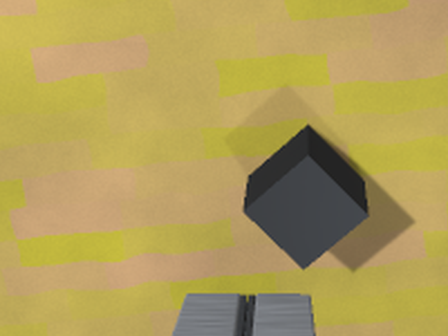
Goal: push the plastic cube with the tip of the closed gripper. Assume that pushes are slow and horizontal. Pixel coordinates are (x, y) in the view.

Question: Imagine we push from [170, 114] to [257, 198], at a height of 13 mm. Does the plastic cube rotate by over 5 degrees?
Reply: Yes
